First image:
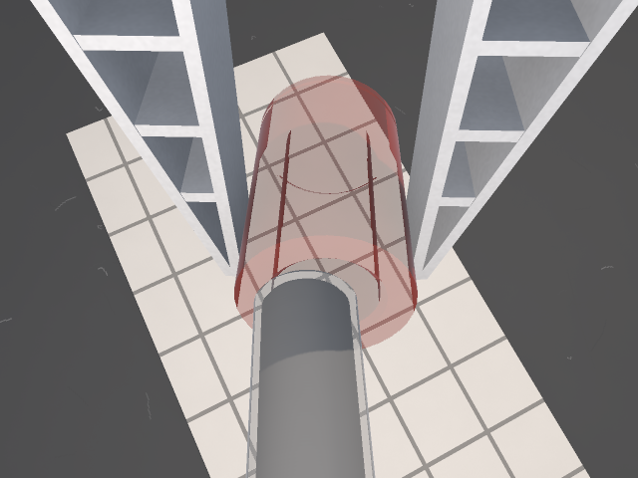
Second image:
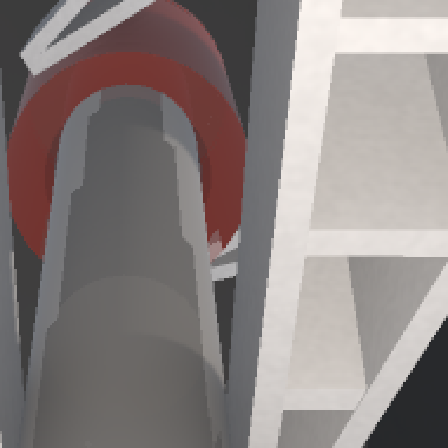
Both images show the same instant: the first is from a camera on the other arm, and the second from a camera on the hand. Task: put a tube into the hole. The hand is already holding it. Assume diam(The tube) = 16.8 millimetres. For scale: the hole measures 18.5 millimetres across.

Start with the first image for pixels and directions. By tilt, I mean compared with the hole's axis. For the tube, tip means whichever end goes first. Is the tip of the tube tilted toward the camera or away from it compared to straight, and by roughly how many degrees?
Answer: Toward the camera, 2°

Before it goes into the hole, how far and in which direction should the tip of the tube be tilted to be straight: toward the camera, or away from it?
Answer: 2° away from the camera

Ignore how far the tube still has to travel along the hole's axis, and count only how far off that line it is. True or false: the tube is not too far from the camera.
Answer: True

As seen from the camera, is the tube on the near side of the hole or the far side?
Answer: near

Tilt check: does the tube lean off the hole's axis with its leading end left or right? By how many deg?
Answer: Left, 3°

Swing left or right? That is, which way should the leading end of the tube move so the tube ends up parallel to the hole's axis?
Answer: Right
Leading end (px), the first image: (305, 299)
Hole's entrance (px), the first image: (325, 300)
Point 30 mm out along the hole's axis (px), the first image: (322, 477)
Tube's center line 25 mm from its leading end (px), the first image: (309, 447)
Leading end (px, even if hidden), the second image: (128, 150)
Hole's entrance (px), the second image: (127, 178)
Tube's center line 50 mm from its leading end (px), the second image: (126, 328)
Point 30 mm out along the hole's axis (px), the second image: (127, 256)
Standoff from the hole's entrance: 1.5 mm
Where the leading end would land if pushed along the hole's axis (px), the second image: (128, 147)
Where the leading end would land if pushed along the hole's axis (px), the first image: (305, 292)
